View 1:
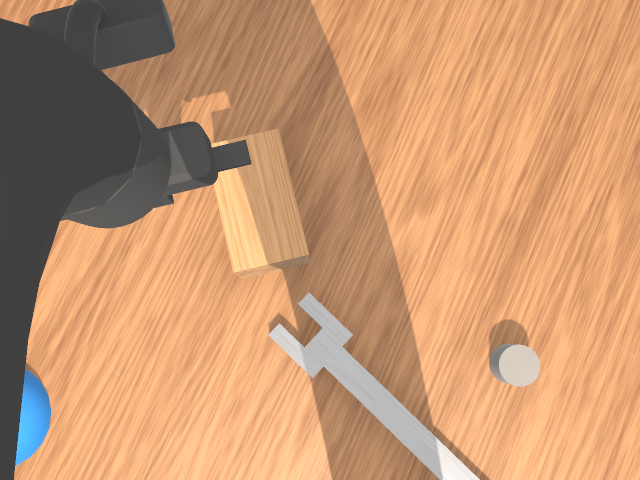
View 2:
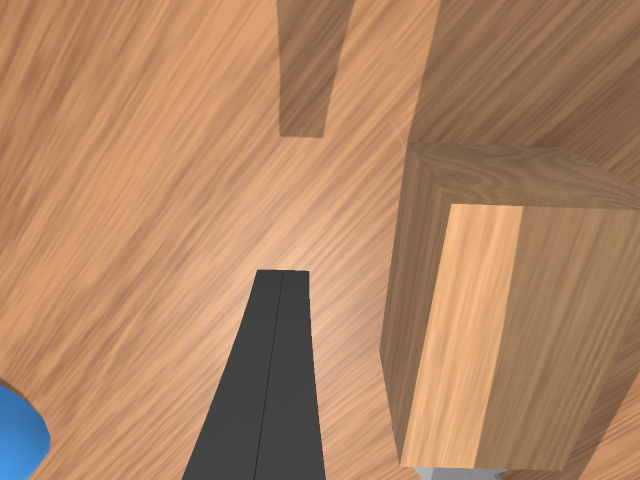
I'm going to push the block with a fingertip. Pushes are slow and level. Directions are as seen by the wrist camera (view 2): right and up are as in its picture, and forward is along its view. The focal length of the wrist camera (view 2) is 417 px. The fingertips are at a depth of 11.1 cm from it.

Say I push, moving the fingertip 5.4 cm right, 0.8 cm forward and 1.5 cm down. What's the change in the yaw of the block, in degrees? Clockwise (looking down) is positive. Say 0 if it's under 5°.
0
